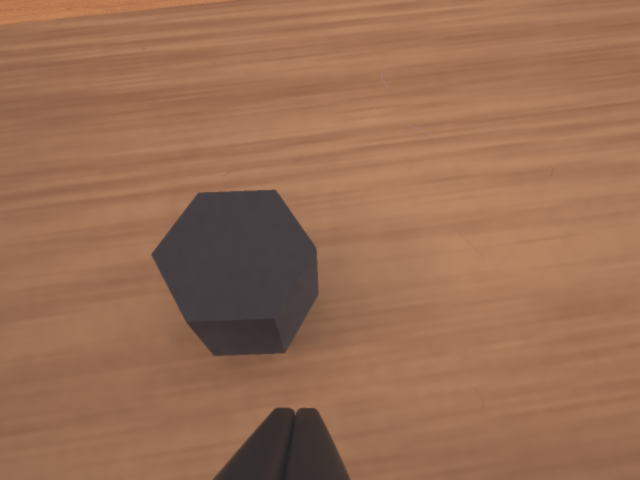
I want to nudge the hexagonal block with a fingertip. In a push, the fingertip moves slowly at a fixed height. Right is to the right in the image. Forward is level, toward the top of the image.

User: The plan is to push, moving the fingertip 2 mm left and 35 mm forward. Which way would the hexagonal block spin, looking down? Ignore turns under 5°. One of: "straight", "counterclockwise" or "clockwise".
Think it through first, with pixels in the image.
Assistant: The push goes from [295, 420] to [293, 310].
In the image, it goes mostly up.
The center of mass is at [243, 276].
The push's line passes right of the center of mass.
Pushing up, right of the center of mass, turns it counterclockwise.
Answer: counterclockwise
